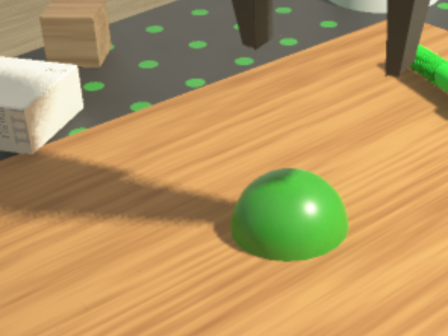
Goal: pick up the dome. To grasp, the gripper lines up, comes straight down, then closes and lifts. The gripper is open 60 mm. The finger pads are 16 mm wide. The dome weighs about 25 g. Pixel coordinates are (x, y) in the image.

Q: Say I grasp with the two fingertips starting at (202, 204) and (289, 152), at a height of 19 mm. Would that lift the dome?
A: No.
